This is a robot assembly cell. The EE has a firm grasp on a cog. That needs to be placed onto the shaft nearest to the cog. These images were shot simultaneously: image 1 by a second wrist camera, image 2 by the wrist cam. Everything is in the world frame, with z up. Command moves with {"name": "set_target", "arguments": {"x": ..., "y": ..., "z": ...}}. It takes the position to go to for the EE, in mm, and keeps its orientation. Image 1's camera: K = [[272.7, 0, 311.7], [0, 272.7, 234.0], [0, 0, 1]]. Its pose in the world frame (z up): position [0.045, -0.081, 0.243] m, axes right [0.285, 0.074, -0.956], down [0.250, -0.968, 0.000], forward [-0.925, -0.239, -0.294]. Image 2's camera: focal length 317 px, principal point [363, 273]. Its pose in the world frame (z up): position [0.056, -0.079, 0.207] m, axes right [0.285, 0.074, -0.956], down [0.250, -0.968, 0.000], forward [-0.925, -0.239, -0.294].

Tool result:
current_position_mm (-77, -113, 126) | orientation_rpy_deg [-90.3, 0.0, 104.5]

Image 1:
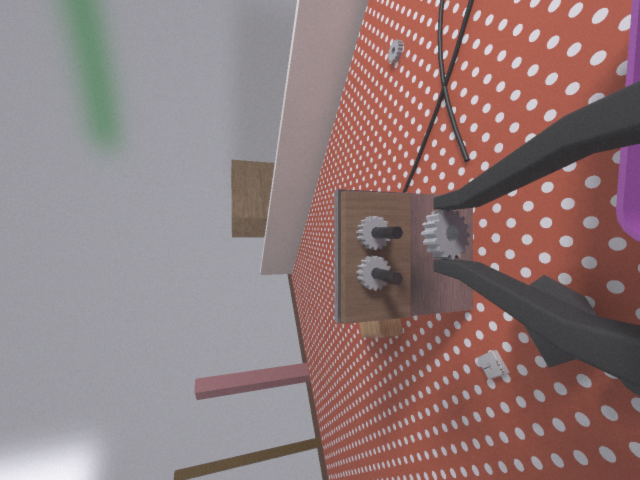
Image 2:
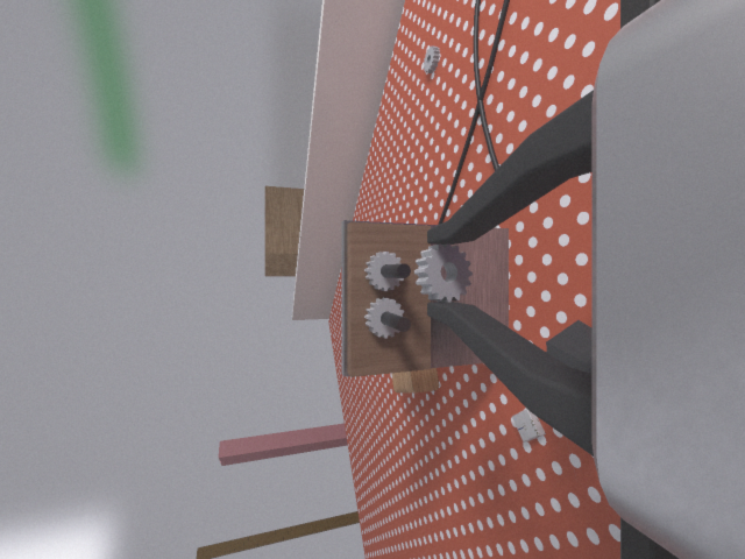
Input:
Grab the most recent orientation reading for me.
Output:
[-90.3, 0.0, 104.5]
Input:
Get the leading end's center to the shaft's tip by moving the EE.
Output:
{"name": "set_target", "arguments": {"x": -119, "y": -122, "z": 125}}
